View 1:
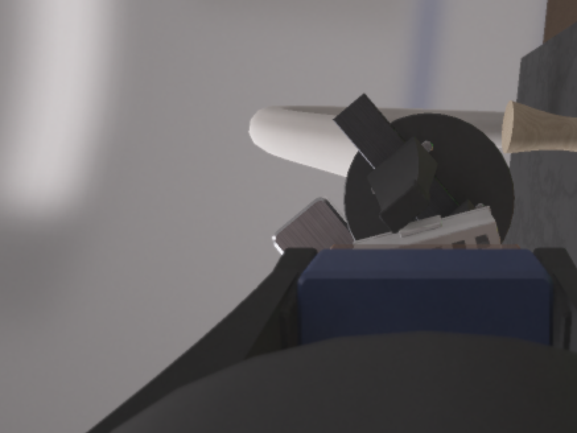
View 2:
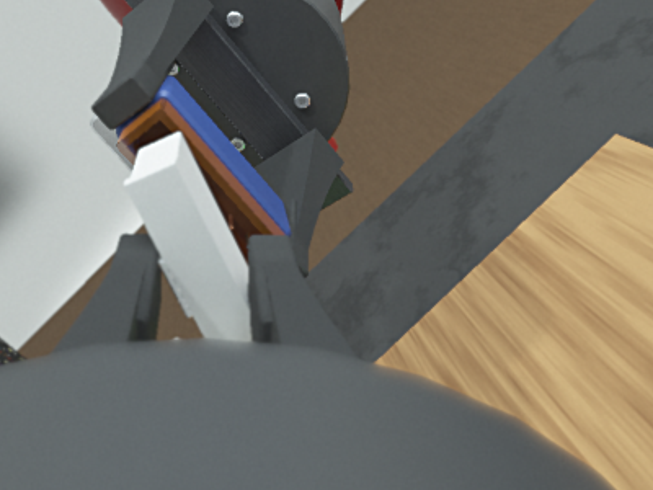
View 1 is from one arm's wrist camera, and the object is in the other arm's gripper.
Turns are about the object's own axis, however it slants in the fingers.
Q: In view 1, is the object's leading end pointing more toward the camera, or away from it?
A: toward
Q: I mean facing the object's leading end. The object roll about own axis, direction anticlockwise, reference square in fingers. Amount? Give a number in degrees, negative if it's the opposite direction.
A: -26
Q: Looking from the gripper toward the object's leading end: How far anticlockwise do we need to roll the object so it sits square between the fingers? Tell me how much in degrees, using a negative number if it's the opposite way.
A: -26
